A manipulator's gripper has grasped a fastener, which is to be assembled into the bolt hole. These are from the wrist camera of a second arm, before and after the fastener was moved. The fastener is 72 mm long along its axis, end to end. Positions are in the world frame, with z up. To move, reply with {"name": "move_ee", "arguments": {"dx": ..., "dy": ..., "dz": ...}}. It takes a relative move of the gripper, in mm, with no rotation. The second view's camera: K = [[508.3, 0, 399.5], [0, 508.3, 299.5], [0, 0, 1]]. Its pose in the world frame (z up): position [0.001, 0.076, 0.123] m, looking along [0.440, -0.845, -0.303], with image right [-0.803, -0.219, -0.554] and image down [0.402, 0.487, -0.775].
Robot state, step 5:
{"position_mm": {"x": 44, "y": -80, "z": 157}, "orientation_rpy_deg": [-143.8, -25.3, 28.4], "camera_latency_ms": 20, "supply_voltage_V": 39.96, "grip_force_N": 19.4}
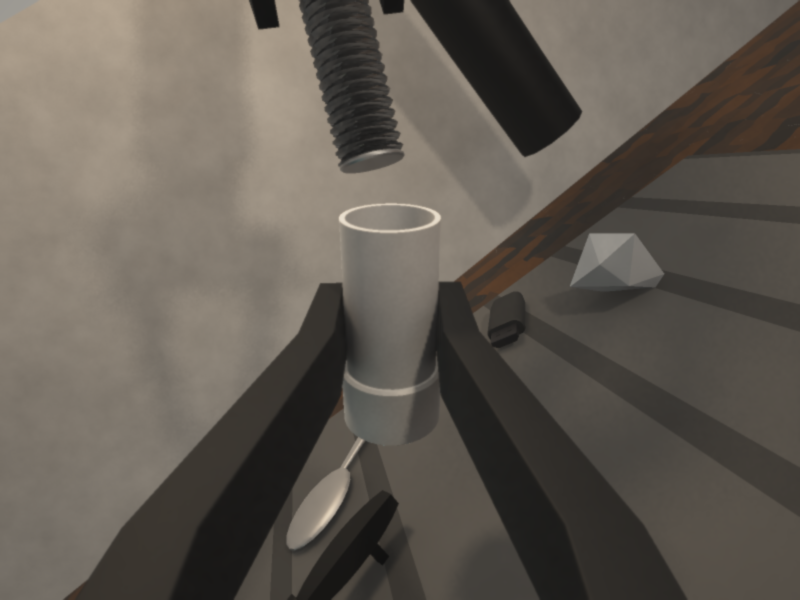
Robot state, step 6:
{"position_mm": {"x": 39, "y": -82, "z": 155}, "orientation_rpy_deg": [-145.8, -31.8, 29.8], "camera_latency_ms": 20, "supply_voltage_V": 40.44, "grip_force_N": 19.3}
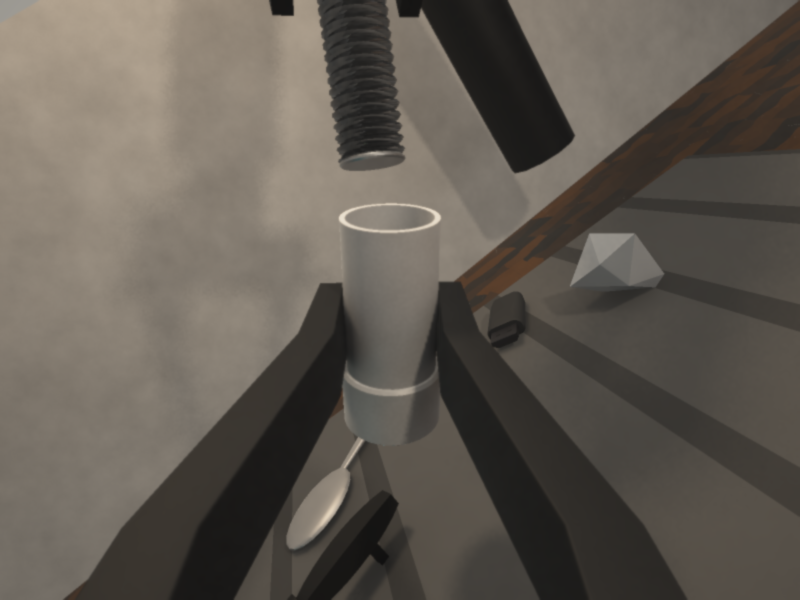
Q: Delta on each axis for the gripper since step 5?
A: {"x": -5, "y": -2, "z": -2}
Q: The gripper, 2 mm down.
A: {"name": "move_ee", "arguments": {"dx": 0, "dy": 0, "dz": -2}}
